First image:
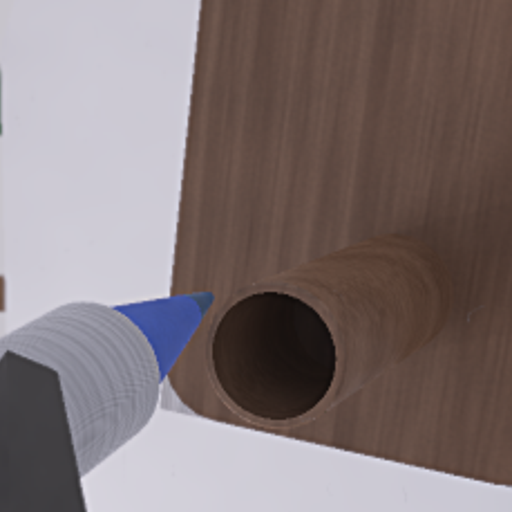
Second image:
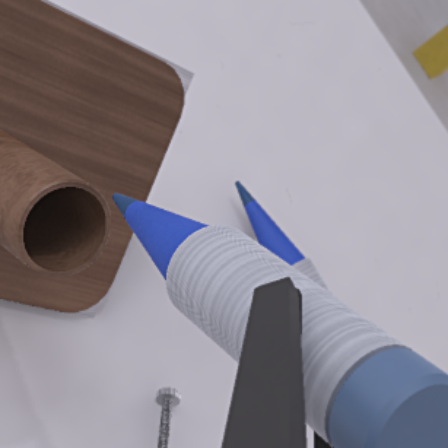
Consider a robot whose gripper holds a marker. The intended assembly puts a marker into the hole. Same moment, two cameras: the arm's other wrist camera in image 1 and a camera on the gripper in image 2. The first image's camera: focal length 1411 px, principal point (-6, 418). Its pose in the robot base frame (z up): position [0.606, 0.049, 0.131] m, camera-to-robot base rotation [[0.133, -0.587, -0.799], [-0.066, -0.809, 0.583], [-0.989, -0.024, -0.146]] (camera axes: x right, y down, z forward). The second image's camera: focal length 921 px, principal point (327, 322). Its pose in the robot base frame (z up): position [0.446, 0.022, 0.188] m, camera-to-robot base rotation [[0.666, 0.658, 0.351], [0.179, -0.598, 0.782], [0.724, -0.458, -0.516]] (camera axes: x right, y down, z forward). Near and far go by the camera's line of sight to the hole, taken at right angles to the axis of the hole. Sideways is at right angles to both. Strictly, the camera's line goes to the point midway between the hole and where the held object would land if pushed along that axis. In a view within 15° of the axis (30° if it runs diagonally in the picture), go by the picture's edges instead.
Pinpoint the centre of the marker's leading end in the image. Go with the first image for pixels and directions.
(208, 297)
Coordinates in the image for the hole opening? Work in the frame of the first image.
(272, 356)
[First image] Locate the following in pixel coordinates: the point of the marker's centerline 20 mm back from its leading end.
(152, 334)
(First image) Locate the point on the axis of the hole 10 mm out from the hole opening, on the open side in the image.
(245, 370)
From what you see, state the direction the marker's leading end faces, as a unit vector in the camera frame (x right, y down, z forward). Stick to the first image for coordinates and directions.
[0.48, -0.30, 0.83]
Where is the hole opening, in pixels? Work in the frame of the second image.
(65, 230)
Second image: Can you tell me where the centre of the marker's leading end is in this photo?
(116, 197)
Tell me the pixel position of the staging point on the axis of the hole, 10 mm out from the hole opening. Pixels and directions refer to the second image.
(90, 247)
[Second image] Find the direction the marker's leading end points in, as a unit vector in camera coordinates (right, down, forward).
[-0.58, -0.42, 0.69]
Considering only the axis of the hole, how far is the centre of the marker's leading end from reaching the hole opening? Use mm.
2 mm
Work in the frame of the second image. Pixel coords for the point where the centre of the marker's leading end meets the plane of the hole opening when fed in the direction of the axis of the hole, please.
(112, 194)
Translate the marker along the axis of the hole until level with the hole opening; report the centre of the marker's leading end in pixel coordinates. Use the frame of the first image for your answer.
(213, 295)
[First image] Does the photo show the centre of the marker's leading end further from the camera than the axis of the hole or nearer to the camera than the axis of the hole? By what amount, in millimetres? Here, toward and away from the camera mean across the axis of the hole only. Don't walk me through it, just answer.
4 mm further
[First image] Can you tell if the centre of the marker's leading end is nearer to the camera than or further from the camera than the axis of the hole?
further
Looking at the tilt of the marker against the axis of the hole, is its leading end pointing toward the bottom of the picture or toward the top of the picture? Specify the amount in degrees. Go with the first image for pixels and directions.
5° up
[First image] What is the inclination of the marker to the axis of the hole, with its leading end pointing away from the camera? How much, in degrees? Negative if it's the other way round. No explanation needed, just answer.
0
